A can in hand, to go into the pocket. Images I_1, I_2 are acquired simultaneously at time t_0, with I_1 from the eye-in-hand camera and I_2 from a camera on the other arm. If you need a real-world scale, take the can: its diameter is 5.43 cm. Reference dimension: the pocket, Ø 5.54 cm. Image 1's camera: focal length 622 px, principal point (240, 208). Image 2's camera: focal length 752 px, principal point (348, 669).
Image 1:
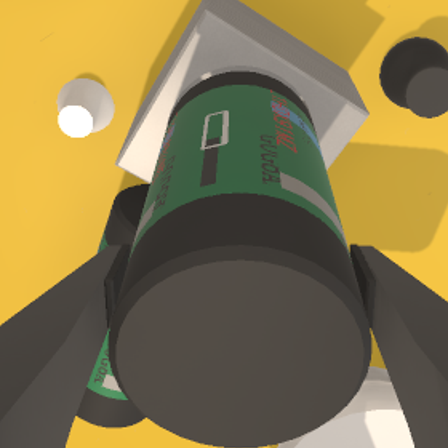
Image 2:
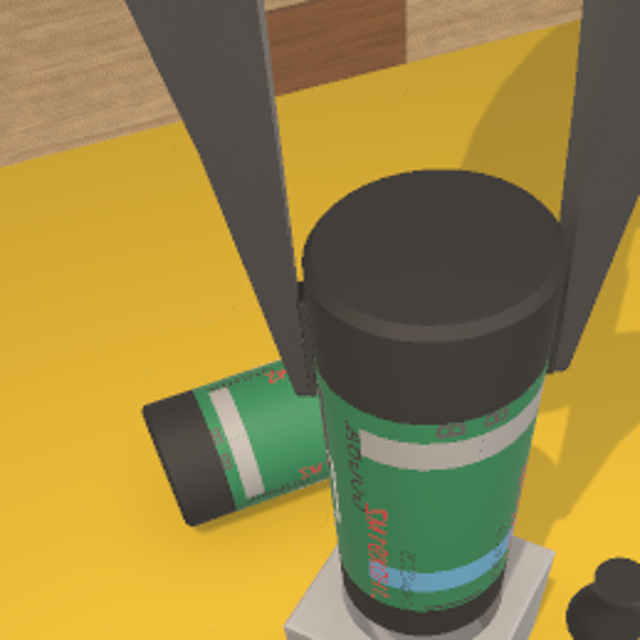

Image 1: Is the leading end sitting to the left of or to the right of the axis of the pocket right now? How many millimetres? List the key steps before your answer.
Leading end at (240, 142), pocket at (240, 138)
Gap along the axis ≈ 6.6 mm
Pushed straight in, it lands at (240, 135)
Its miss has a component of 0.3 px right
Scale that way ≈ 2.67 px/mm
Offset = 0.3 / 2.67 = 0.1 mm
So: right, 0.1 mm
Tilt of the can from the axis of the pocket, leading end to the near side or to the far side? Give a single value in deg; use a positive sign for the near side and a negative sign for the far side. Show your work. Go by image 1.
Leading end at (240, 142)
50 mm back along its center line: (240, 208)
If it were straight, that would be at (240, 208)
The difference has a component of 0.0 px to the near side
At about 2.97 px/mm, that's 0.0 / 2.97 = 0.0 mm
Its tail end leans asin(0.0 / 50) = 0° that way
So: 0
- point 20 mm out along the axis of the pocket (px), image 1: (240, 160)
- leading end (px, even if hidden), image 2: (422, 569)
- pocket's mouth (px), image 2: (421, 583)
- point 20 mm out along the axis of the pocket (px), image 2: (423, 548)
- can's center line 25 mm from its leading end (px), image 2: (423, 522)
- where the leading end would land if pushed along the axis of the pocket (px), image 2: (421, 580)
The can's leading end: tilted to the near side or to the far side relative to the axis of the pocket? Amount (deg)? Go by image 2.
0 degrees
